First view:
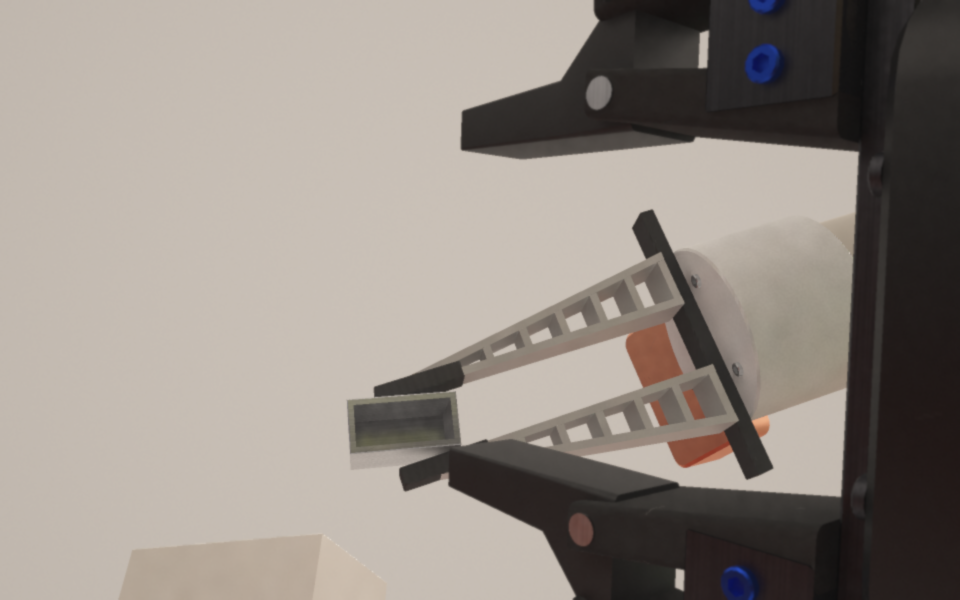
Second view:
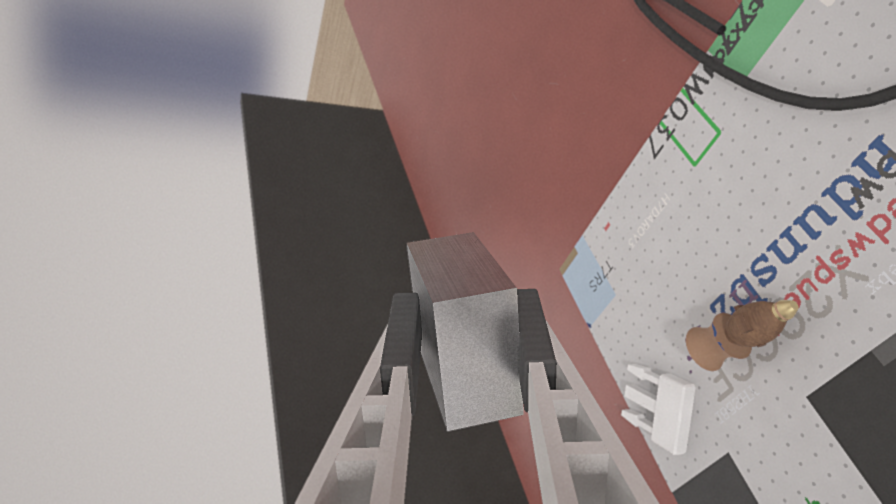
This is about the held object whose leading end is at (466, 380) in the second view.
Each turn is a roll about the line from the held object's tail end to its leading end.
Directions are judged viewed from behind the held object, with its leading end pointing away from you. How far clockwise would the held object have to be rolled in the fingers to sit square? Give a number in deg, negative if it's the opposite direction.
13

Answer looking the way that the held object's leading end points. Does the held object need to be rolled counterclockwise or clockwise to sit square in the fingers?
Clockwise

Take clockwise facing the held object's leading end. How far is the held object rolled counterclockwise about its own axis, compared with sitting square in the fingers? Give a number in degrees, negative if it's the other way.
-13
